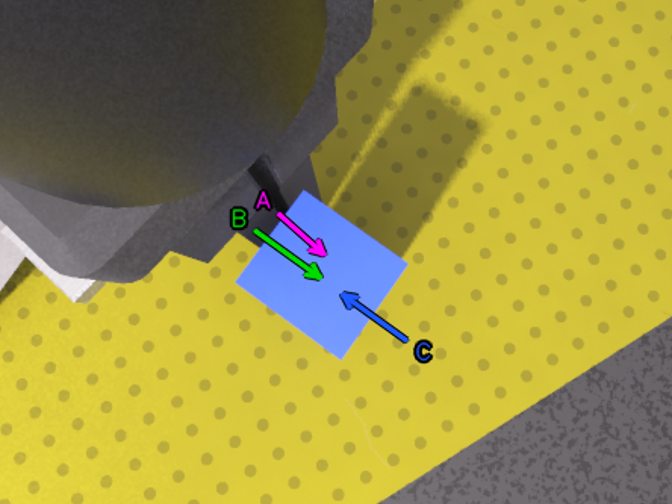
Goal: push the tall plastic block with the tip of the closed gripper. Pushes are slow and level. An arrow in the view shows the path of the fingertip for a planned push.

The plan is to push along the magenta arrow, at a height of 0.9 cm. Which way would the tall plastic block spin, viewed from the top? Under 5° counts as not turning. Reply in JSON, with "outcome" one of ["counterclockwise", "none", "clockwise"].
{"outcome": "clockwise"}
